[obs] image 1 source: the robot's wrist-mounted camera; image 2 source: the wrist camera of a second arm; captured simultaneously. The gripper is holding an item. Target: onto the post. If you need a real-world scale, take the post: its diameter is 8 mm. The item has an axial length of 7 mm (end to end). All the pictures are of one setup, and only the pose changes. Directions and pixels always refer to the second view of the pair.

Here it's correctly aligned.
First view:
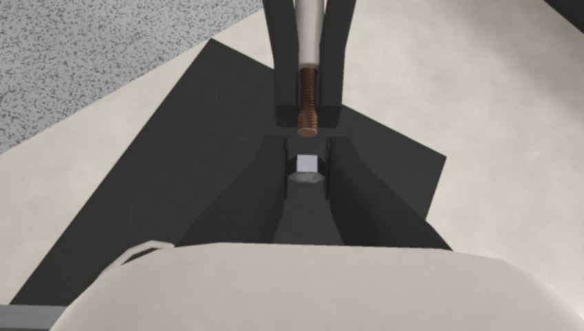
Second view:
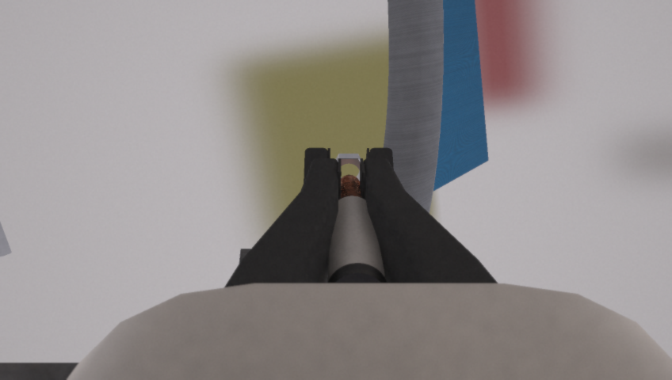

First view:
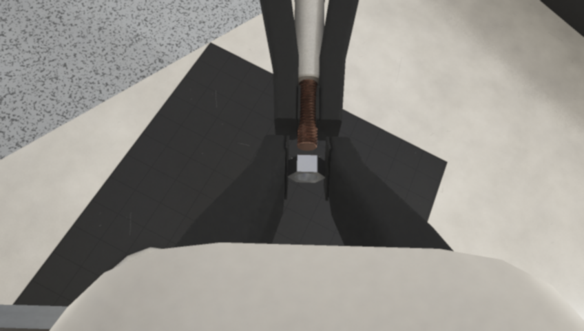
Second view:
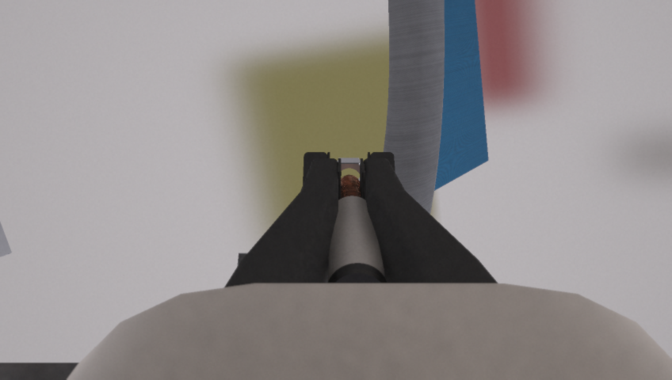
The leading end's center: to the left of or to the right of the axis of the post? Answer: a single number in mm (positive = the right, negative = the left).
0
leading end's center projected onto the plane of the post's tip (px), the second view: [349, 184]
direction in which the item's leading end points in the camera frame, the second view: [0.00, 0.34, -0.94]

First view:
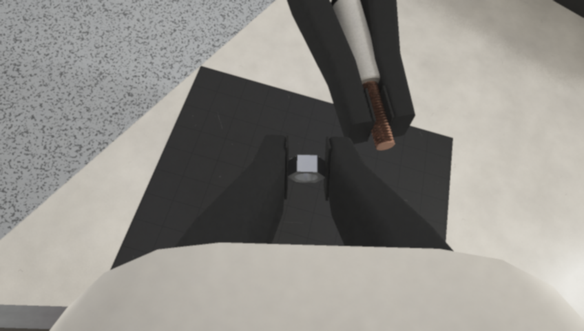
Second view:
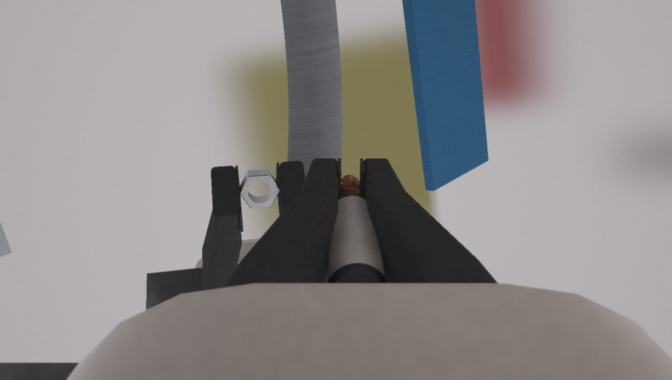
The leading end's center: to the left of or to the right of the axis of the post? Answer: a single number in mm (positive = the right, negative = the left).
-31
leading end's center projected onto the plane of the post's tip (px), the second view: [259, 193]
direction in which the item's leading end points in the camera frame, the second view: [0.20, 0.35, -0.92]

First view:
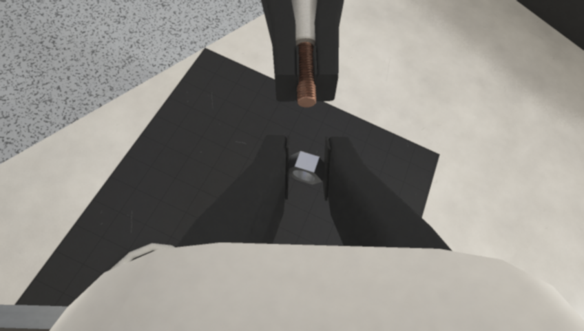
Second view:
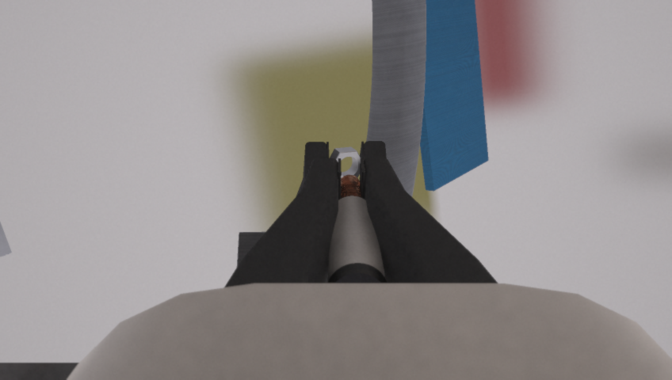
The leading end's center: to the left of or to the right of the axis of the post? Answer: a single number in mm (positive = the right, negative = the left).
0
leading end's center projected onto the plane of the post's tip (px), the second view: [350, 189]
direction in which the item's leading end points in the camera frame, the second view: [0.33, 0.32, -0.89]

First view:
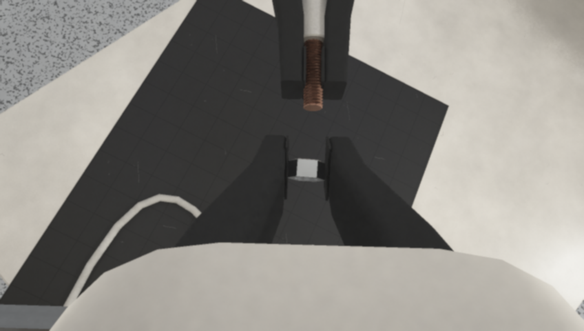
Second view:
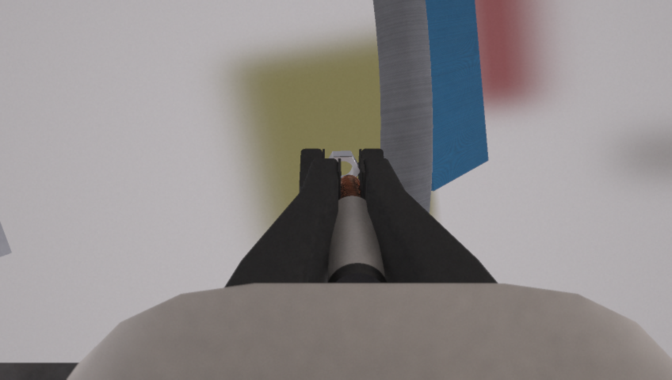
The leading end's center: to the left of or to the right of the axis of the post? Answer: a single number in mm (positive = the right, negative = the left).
-2
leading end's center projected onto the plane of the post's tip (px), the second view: [343, 190]
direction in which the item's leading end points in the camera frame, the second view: [0.06, 0.39, -0.92]

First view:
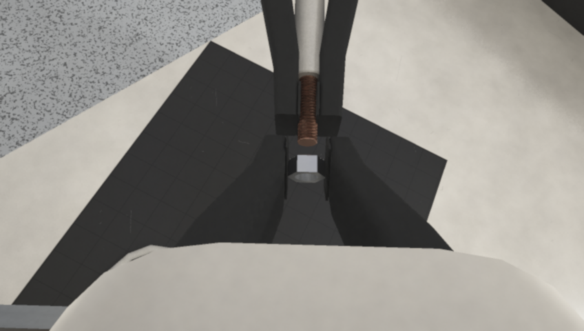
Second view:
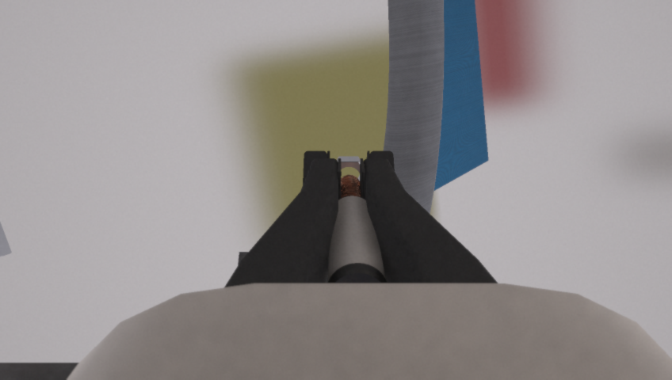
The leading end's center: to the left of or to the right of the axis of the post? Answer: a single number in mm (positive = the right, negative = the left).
0
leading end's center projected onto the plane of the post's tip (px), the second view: [349, 184]
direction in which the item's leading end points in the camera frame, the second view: [0.00, 0.35, -0.94]
